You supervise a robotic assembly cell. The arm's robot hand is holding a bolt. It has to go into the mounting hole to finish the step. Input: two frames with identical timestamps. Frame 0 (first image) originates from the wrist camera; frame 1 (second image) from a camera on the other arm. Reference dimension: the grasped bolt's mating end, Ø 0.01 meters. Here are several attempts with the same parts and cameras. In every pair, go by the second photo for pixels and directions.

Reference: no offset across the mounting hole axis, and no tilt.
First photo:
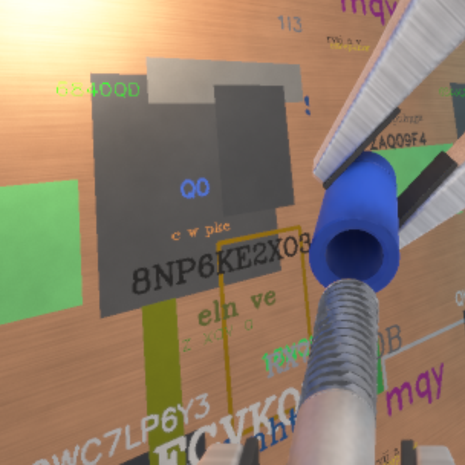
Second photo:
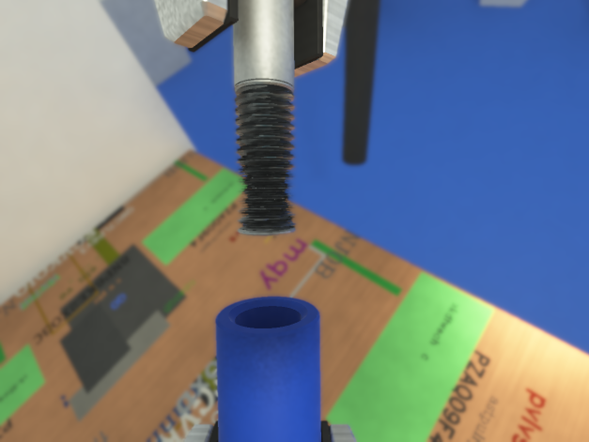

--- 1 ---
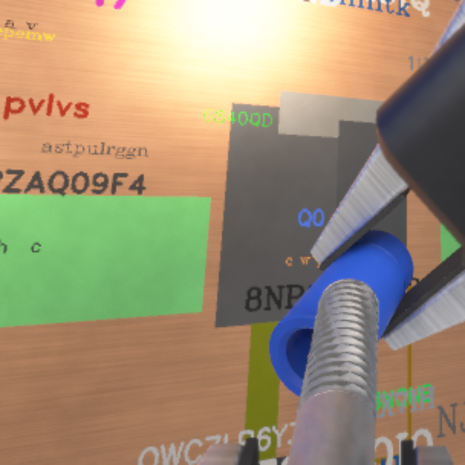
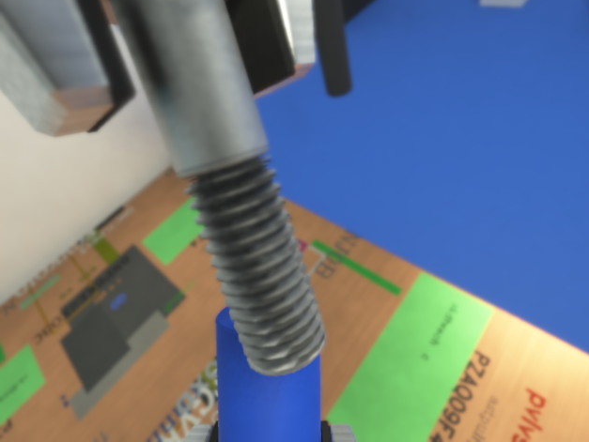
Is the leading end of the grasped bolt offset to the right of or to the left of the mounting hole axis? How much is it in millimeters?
right, 2.7 mm
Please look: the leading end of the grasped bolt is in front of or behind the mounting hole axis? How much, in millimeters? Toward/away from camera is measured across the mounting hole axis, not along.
in front, 15.8 mm
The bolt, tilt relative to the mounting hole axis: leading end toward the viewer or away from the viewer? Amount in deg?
away, 10°
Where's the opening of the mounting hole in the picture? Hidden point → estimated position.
(268, 312)
